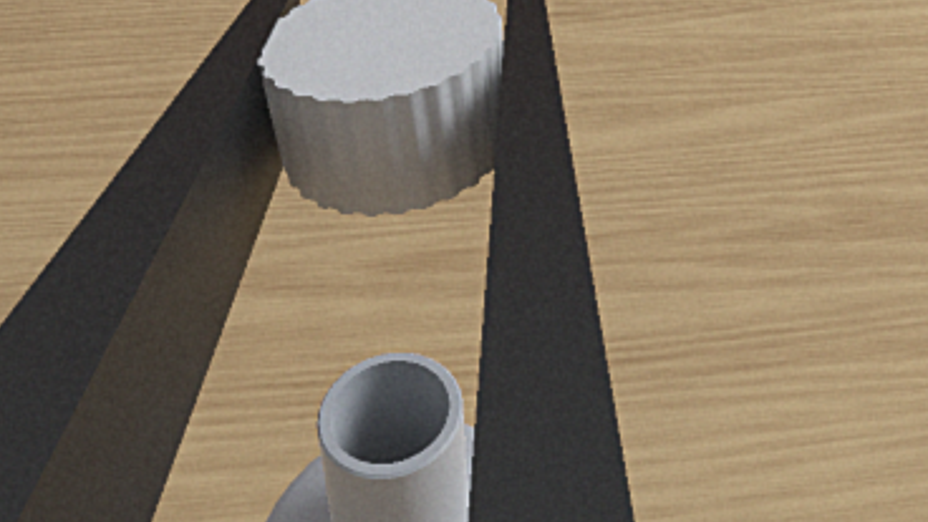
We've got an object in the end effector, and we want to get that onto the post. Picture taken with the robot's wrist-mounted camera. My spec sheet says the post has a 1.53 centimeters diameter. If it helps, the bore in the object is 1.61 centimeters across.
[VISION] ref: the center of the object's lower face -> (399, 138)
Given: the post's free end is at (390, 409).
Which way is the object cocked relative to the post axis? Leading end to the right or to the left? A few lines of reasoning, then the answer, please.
Leading end at (399, 138)
10 mm back along its center line: (384, 48)
If it were straight, that would be at (391, 48)
The difference has a component of 7.4 px to the left
At about 11.28 px/mm, that's 7.4 / 11.28 = 0.7 mm
Its rear end leans asin(0.7 / 10) = 4° that way, so its leading end points to the right
So: Right
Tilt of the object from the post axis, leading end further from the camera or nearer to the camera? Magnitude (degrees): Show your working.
If it were straight, the object would be seen about 53° from end-on
It's seen about 54° from end-on
Its rear end leans 54 - 53 = 1° further from the camera, so its leading end points nearer to the camera
So: Nearer, 1°
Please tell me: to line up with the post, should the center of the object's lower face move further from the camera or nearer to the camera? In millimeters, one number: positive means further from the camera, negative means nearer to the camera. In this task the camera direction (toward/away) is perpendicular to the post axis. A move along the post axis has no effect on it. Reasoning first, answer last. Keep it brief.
Leading end at (399, 138), post at (390, 409)
Gap along the axis ≈ 32.5 mm
Pushed straight on, it lands at (419, 378)
Its miss has a component of 25.1 px further from the camera
Scale that way ≈ 7.83 px/mm
Offset = 25.1 / 7.83 = 3.2 mm
So: -3.2
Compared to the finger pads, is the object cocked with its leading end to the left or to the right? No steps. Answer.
Right
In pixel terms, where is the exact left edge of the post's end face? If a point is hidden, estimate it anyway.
(316, 423)
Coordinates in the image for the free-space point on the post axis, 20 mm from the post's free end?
(375, 267)
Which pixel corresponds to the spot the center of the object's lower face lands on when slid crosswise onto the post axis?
(364, 164)
